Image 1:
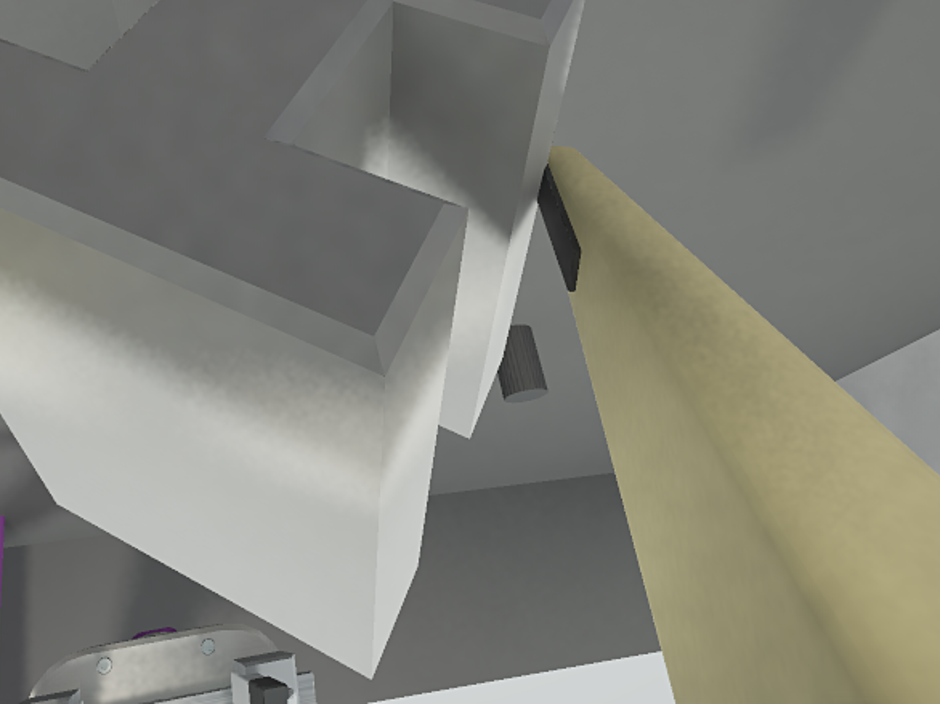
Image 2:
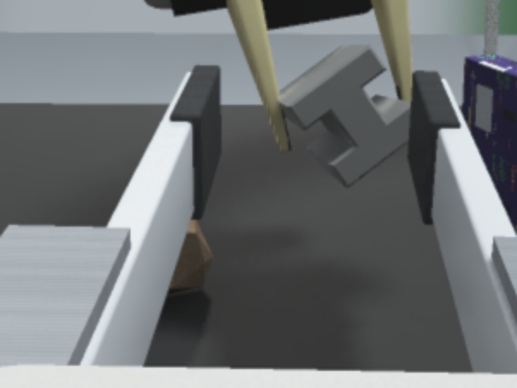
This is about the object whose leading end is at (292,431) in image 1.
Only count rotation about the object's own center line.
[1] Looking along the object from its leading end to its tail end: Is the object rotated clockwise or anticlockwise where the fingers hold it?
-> anticlockwise
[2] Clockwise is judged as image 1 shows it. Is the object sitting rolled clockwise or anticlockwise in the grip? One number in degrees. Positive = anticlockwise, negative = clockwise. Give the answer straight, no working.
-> -26
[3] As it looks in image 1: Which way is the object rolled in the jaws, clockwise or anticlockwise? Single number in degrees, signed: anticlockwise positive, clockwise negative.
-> -26
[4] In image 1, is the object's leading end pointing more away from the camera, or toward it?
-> away
